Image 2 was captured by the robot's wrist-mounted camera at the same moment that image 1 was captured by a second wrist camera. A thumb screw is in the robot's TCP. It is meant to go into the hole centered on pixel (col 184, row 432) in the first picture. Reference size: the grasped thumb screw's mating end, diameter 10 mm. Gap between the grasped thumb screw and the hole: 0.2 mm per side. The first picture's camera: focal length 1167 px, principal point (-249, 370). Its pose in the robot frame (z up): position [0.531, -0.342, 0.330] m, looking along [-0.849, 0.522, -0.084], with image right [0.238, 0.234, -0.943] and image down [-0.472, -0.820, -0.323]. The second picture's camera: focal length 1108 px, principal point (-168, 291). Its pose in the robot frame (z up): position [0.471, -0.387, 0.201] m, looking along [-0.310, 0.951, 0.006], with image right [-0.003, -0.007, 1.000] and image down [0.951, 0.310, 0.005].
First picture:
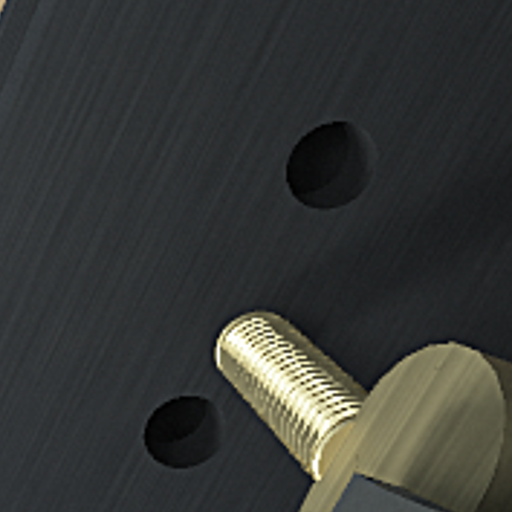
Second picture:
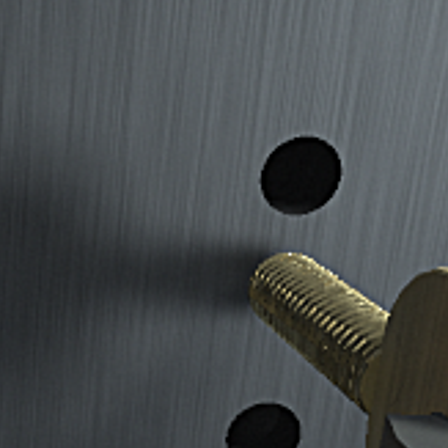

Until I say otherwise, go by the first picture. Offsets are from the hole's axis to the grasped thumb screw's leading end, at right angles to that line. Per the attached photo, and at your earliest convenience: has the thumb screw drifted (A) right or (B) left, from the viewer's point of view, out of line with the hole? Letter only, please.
A
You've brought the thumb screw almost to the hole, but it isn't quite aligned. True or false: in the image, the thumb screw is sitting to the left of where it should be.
False
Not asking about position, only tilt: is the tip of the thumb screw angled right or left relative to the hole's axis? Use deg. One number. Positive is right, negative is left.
0
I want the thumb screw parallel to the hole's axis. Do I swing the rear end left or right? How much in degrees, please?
0°
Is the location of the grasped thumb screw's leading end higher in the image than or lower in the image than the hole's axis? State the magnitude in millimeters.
Higher, 13 mm
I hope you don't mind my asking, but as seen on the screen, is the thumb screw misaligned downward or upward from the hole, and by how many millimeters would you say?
Upward, 13 mm
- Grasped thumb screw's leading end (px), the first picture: (255, 347)
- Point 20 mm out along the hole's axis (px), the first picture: (237, 507)
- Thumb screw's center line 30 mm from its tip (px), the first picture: (359, 454)
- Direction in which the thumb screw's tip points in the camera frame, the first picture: [0.05, -0.37, 0.93]
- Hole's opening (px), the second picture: (300, 176)
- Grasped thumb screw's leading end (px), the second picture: (283, 287)
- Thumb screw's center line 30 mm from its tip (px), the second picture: (397, 378)
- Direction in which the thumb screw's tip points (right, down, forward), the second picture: [-0.01, -0.32, 0.95]
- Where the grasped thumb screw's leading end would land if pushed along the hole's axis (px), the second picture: (275, 281)
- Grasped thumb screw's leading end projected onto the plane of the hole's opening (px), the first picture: (247, 339)
